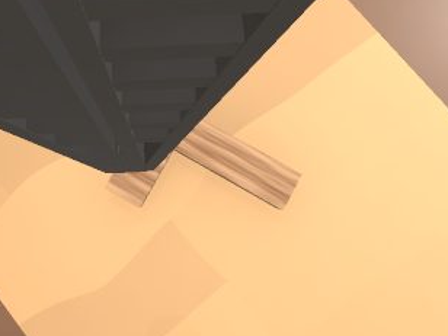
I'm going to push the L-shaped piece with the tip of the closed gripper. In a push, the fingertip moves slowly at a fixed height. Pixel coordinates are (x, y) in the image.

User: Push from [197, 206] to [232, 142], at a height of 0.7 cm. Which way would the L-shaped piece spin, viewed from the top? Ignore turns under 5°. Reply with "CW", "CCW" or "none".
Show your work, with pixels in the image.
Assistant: In the image, it goes mostly up.
The center of mass is at [195, 156].
The push's line passes right of the center of mass.
Pushing up, right of the center of mass, turns it counterclockwise.
Answer: CCW
